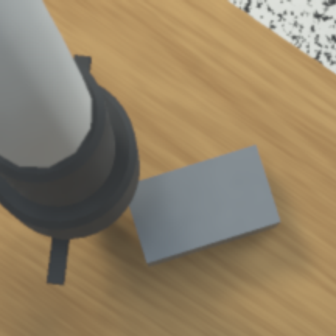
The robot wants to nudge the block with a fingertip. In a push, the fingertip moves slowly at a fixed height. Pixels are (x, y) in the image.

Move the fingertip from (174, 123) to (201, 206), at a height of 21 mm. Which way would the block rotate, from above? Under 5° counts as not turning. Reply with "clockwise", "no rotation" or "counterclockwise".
no rotation
